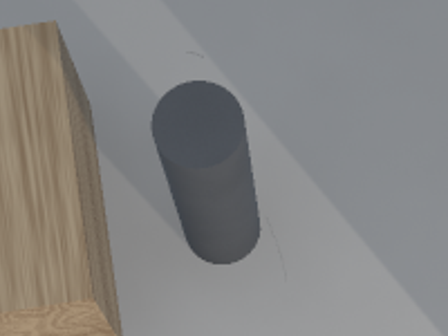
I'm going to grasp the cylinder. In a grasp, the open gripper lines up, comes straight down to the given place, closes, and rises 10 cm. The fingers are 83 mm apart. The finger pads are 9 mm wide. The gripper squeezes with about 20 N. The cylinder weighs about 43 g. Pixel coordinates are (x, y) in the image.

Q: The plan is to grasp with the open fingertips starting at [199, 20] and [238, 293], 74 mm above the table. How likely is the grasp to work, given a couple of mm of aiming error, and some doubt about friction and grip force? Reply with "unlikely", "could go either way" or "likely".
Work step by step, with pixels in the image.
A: Way in: clear.
The fingers overlap it by 21 mm from their tips.
Width at the pads: 25 mm
Once gripped, the pads press on it head-on.
Weight: about 43 g
Center of mass: [211, 181], 4 mm horizontally from the middle of where it's gripped
The pads can hold that.
Answer: likely
